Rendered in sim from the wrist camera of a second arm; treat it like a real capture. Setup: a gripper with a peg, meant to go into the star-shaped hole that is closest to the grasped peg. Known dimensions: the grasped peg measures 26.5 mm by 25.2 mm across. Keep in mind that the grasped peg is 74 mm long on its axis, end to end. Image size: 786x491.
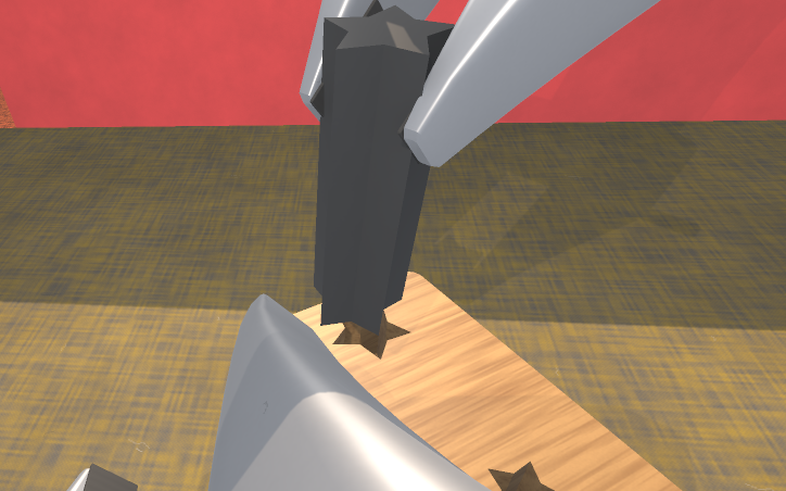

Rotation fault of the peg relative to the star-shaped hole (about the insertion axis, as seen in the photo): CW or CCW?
CCW

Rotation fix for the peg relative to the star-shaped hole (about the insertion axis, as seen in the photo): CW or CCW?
CW

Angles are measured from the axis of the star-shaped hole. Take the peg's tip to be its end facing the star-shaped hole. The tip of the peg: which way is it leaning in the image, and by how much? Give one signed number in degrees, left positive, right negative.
3°

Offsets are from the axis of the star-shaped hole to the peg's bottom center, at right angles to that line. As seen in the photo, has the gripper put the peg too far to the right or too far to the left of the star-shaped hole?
It has put it too far to the left.

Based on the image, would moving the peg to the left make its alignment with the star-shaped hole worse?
Yes

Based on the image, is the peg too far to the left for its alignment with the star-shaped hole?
Yes

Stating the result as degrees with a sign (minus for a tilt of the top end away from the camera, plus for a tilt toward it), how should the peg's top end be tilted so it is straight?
-5°

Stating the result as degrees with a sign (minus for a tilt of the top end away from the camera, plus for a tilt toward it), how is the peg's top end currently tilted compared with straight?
+5°

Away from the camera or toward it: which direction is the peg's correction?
Away from the camera.

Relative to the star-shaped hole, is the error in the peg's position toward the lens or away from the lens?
Toward the lens
